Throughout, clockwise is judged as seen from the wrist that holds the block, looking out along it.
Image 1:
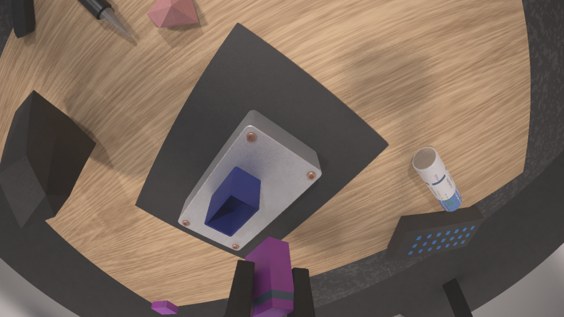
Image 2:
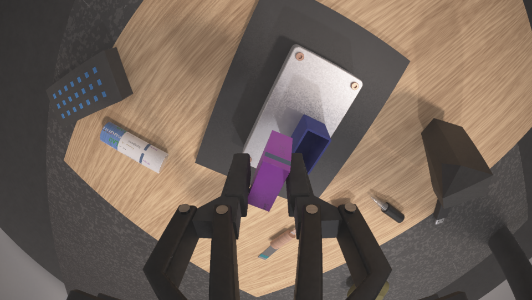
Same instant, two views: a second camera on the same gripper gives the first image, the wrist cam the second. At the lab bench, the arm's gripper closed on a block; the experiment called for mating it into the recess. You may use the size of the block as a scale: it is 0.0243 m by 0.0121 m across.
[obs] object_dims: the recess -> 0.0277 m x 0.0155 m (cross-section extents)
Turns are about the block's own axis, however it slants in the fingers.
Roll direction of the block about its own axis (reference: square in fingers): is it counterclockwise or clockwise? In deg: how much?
22° clockwise
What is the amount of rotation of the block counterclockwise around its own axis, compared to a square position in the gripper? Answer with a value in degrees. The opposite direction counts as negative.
-22
